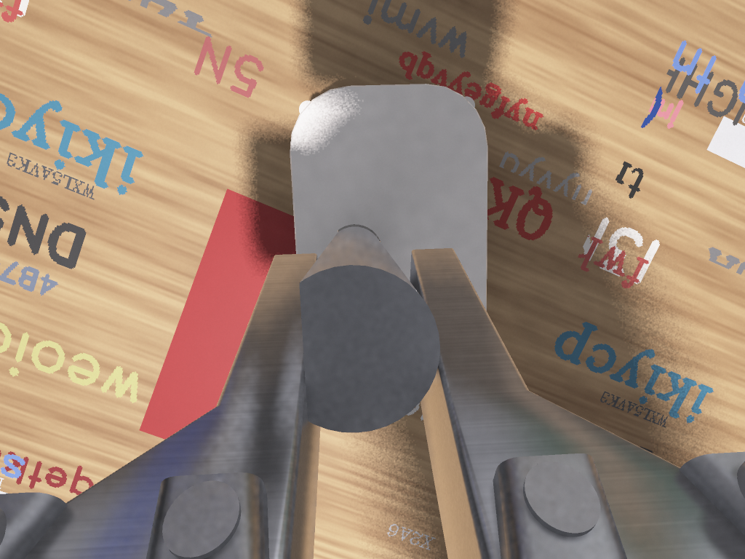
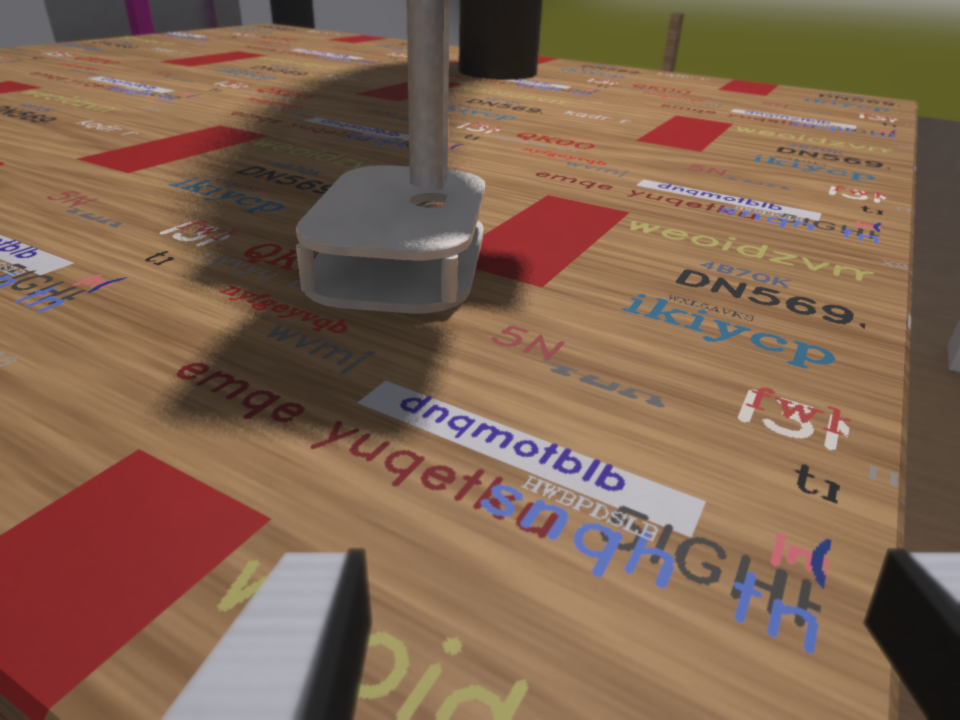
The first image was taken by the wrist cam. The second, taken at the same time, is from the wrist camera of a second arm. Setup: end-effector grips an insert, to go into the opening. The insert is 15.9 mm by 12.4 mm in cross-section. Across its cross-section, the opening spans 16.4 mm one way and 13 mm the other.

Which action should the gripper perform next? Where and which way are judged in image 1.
It's lined up and straight, so slide it straight in.

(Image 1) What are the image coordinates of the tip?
[354, 255]

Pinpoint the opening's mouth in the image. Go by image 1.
[354, 252]

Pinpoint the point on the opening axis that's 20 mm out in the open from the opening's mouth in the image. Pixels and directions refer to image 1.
[355, 260]

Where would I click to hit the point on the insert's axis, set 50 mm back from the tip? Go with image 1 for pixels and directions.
[354, 286]

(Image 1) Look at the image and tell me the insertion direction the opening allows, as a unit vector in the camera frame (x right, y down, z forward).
[-0.04, -0.16, 0.99]

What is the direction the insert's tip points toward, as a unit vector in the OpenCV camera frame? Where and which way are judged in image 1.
[-0.04, -0.16, 0.99]

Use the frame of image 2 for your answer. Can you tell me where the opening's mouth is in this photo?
[432, 200]

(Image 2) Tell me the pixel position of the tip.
[432, 182]

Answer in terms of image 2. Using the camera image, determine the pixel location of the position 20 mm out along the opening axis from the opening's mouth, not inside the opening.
[432, 143]

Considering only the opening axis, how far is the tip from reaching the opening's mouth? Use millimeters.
7 mm

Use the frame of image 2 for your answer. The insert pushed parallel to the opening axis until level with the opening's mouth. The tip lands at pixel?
[432, 200]

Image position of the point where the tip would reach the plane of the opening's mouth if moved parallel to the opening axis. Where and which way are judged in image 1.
[354, 252]
